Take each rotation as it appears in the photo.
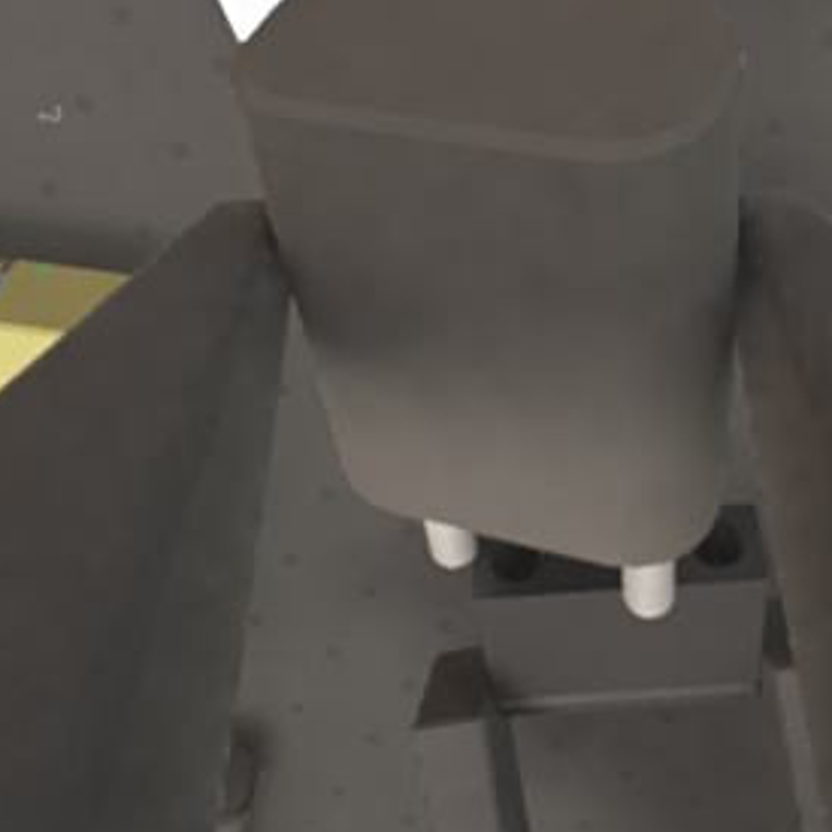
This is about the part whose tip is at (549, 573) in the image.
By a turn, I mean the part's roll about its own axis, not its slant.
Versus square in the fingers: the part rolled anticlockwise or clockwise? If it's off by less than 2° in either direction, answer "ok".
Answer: Clockwise
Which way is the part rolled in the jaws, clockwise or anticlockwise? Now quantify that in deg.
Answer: Clockwise, 20°
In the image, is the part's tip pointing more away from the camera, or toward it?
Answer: Away
